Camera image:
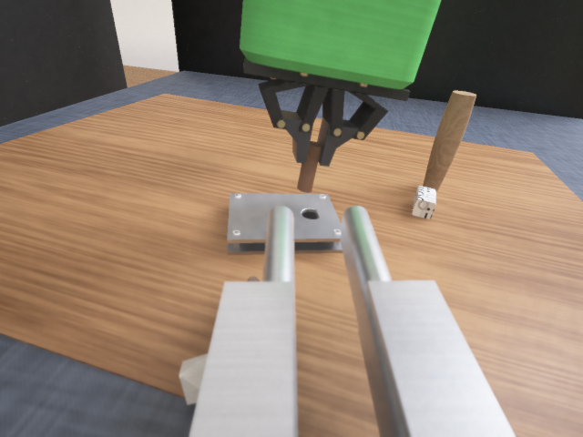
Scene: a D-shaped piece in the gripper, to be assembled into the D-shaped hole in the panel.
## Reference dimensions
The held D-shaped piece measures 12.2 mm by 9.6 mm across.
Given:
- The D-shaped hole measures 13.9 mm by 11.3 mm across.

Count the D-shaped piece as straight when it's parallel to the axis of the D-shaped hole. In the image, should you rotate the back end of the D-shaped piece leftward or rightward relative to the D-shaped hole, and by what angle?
Leftward, 5°
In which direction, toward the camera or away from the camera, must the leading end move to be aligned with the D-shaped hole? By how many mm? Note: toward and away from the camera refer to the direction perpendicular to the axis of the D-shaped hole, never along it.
Toward, 12.8 mm
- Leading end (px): (305,189)
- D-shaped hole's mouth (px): (311,213)
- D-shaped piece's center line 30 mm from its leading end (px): (313,148)
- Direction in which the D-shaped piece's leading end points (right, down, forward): [-0.17, 0.84, 0.51]
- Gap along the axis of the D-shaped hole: 11.9 mm
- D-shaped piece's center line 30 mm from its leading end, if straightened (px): (310,148)
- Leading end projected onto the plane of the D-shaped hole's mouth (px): (303,203)
